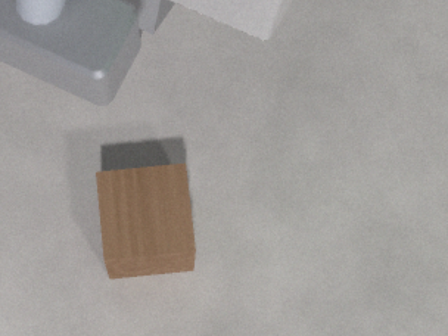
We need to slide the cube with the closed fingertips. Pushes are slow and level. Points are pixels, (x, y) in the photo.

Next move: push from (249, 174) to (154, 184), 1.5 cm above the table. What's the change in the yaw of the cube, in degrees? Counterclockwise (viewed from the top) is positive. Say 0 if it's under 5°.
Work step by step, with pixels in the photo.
In the photo, it goes mostly left.
The center of mass is at (146, 223).
The push's line passes above the center of mass.
Pushing left, above the center of mass, turns it counterclockwise.
Answer: 32
